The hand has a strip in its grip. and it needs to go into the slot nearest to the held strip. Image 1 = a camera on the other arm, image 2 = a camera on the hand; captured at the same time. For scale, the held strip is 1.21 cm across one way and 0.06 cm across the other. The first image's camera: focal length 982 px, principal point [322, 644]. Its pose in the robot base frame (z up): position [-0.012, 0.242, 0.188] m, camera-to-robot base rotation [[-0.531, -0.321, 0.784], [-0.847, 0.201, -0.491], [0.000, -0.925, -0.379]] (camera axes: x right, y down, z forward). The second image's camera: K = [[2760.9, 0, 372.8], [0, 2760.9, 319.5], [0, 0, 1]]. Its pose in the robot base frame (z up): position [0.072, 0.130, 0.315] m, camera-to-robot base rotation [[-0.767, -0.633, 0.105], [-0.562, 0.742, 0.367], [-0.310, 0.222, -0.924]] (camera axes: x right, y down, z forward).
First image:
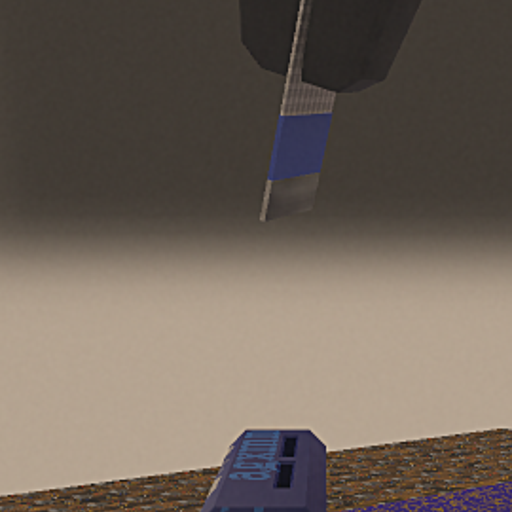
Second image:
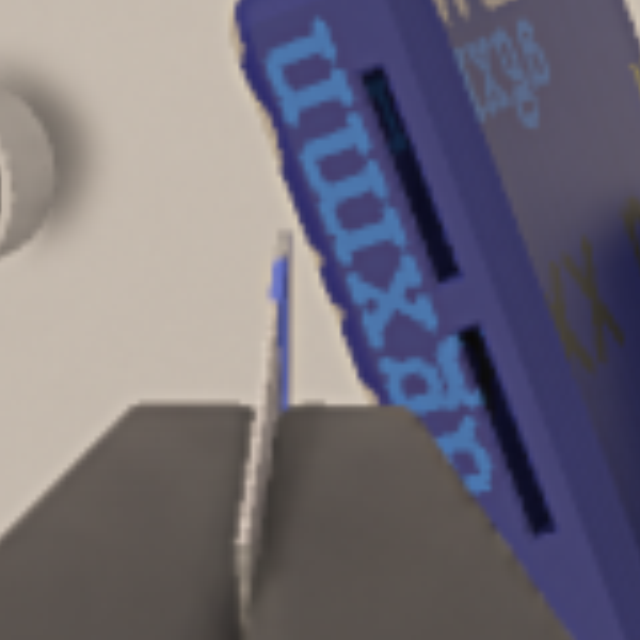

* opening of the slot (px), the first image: [289, 445]
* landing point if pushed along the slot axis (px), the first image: [290, 452]
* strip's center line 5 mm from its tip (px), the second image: [280, 384]
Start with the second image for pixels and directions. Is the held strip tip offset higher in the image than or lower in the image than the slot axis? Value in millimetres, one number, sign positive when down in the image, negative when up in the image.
4
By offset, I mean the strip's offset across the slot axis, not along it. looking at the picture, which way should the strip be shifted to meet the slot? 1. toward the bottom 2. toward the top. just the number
2
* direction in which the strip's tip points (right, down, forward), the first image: [-0.23, 0.79, 0.57]
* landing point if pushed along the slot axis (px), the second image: [437, 242]
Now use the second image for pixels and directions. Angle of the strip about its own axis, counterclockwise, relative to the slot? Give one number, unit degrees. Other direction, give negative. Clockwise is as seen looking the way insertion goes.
-23
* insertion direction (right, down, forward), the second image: [0.31, -0.22, 0.92]
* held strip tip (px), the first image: [287, 214]
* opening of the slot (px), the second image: [409, 177]
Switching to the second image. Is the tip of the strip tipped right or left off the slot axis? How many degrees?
17 degrees left
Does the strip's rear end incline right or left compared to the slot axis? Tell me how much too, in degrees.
17 degrees right
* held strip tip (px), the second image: [285, 345]
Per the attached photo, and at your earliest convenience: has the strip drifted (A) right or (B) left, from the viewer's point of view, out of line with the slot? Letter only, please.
A
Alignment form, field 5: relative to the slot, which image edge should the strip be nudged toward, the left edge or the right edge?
Left edge
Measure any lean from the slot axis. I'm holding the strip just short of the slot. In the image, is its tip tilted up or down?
Up
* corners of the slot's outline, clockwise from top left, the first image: [285, 436], [296, 436], [293, 456], [281, 456]
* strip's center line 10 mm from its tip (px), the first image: [307, 113]
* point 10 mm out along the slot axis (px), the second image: [354, 209]
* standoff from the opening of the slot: 26 mm
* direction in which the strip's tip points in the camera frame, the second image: [0.01, -0.36, 0.93]
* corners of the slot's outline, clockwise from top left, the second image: [359, 76], [380, 68], [459, 277], [437, 285]
